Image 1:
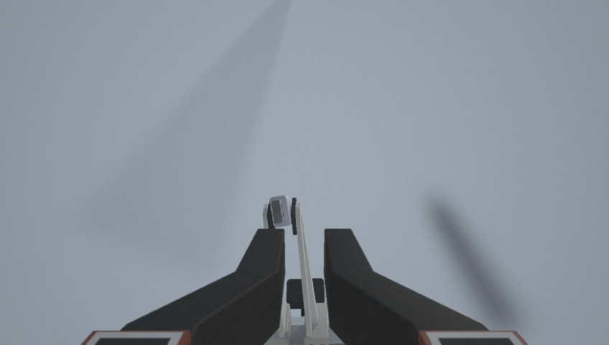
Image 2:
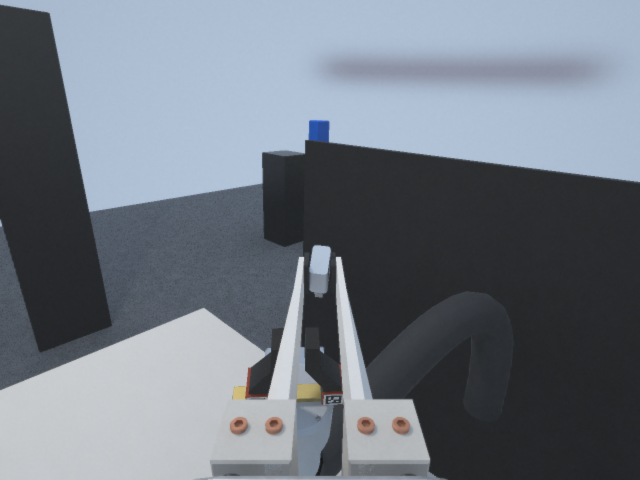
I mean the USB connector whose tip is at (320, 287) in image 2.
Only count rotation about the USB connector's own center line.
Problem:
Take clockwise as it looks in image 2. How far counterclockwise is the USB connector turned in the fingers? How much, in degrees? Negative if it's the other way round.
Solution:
-7
